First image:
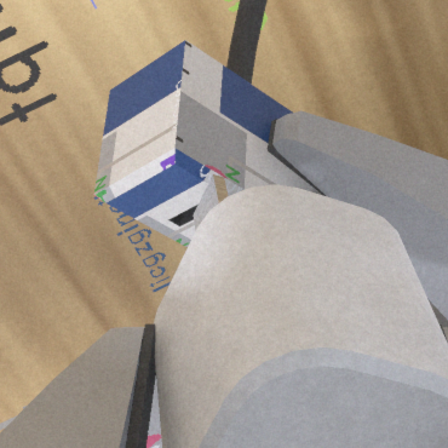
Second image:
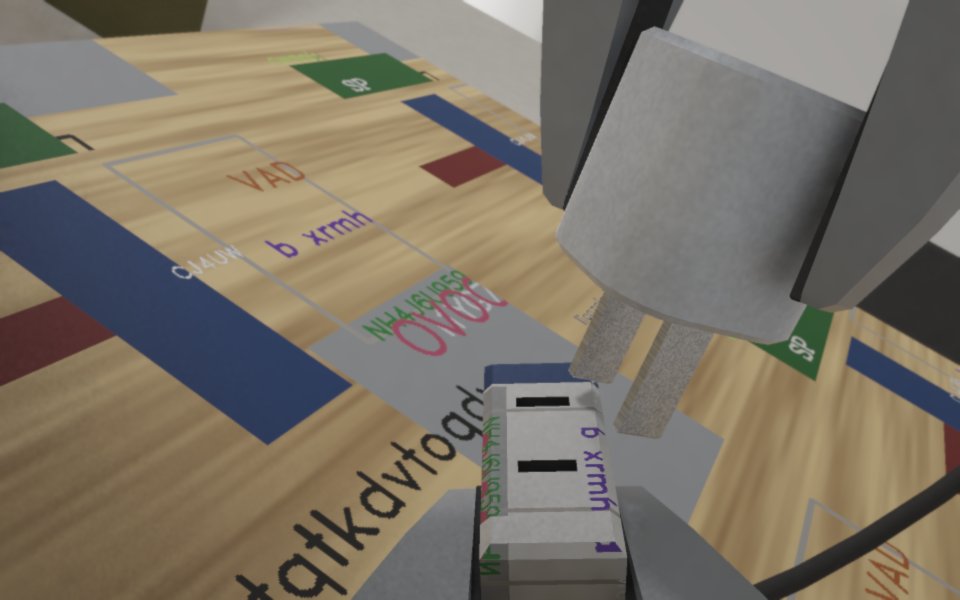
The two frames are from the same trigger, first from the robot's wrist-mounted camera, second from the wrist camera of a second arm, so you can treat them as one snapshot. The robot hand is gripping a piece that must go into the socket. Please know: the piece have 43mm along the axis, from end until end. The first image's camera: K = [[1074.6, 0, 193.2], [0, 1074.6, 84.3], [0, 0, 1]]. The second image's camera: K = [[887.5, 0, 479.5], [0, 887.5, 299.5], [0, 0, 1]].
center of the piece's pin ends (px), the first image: [255, 208]
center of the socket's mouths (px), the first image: [227, 233]
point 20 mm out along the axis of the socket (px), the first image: [219, 378]
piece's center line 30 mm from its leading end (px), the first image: [298, 378]
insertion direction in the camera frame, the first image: [0.07, -0.77, 0.63]
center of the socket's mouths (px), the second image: [544, 432]
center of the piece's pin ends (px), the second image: [611, 405]
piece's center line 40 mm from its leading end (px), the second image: [757, 103]
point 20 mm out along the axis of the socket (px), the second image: [544, 290]
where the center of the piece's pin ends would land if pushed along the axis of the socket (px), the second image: [610, 414]
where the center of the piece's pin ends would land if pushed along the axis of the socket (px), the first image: [255, 199]
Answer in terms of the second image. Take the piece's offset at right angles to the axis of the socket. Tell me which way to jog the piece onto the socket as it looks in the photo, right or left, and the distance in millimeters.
Left, 8.1 millimeters
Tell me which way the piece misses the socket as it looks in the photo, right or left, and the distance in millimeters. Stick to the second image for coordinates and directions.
Right, 8.1 millimeters
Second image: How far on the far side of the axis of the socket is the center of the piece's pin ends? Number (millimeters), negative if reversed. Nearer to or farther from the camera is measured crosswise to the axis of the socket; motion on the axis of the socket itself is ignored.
4.2
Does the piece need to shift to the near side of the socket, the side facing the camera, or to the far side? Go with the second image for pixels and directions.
near
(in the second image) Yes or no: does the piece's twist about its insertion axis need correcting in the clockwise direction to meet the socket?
Yes
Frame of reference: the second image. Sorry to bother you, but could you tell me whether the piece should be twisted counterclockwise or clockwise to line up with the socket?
Clockwise
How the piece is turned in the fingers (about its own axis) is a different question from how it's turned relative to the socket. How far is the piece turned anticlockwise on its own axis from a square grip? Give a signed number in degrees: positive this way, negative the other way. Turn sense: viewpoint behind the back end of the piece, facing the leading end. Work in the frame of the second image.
-25
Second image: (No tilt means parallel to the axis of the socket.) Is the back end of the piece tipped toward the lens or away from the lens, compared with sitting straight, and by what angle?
Away from the lens, 12°
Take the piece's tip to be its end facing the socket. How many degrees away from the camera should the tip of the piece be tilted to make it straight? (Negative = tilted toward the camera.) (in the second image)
12°
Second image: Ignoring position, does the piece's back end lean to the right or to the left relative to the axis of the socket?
right
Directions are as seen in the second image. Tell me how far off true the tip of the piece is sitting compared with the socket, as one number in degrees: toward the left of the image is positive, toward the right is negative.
22°
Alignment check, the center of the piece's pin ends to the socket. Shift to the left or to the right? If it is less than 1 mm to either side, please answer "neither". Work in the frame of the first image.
left
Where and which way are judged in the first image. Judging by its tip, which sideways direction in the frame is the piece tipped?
Left
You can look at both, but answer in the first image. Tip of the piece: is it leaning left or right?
Left.
